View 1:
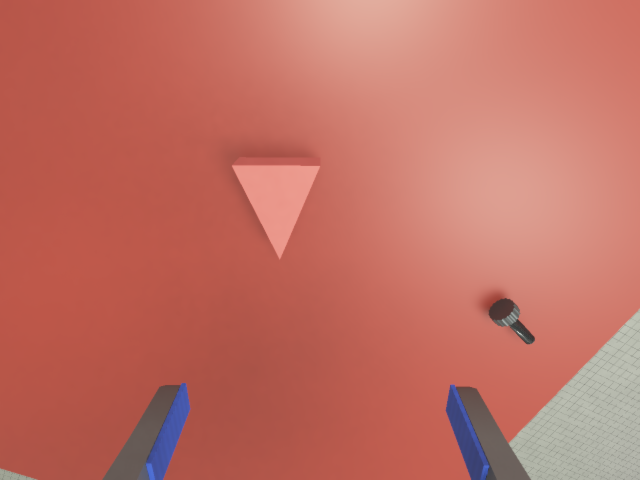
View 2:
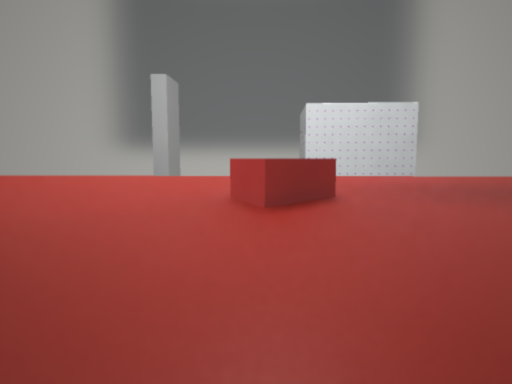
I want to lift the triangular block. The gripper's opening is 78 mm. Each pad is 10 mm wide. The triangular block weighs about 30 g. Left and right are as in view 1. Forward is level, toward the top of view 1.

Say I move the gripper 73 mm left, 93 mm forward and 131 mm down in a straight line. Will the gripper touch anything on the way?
No
